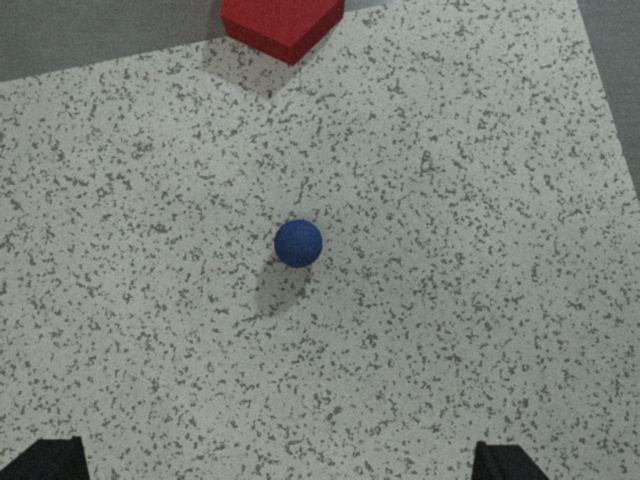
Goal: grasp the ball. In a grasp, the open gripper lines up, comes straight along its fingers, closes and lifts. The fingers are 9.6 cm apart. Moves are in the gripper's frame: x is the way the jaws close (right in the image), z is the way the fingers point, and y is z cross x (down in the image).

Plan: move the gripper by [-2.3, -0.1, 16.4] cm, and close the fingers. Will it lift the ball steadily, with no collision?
Yes

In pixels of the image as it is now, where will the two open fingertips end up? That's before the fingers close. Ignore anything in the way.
[190, 242] and [345, 244]

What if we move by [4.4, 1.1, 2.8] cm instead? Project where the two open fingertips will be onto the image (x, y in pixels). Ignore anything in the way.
[274, 418] and [573, 422]

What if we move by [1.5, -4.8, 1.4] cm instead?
[147, 261] and [539, 265]

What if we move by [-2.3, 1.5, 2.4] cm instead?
[62, 434] and [366, 438]
